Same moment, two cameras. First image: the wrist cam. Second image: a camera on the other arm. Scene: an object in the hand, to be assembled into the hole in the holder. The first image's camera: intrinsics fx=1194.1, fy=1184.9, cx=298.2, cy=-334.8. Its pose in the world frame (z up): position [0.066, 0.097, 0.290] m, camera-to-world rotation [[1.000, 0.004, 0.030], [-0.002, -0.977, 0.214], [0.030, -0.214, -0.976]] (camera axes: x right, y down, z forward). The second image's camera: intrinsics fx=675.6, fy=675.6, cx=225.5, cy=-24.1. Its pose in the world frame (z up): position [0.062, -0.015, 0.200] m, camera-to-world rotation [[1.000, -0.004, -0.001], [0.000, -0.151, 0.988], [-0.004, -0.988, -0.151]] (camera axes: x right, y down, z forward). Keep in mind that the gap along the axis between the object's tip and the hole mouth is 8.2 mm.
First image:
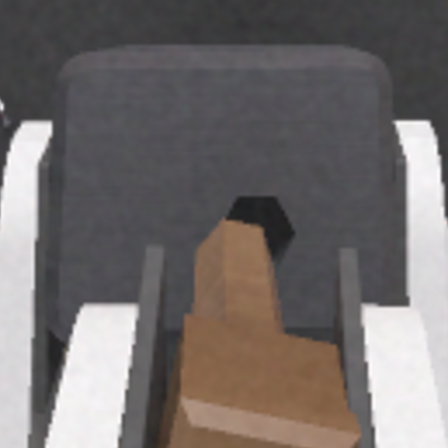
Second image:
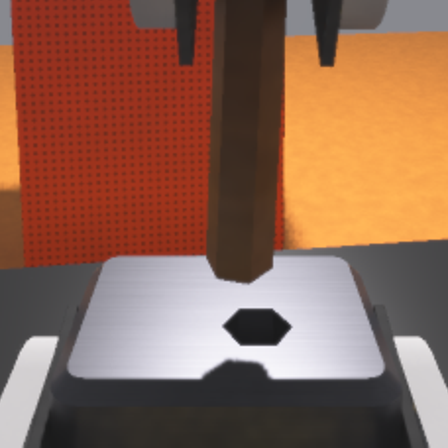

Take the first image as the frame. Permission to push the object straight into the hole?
Not yet. Tilt the object's tail end 2 degrees to the left and 6 degrees toward the top of the picture, pivoting on its tip. Roll it 12 degrees anticlockwise, as seen from its tail end. Move the object 0.23 cm to the right and 0.10 cm toward the top of the picture. Then push it straight in.
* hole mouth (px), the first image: (256,233)
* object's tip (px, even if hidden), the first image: (234,257)
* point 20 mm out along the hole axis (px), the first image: (256,268)
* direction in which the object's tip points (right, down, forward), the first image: [-0.07, 0.19, 0.98]
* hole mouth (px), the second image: (257,326)
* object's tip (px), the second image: (238,267)
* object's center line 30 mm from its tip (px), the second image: (249,30)
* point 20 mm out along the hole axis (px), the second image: (257,170)
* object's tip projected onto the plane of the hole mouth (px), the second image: (238,331)
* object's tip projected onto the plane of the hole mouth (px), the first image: (235,243)
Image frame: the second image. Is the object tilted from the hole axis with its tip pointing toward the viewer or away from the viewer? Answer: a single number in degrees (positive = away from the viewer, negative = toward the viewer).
+6
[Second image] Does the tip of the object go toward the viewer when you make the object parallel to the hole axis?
yes
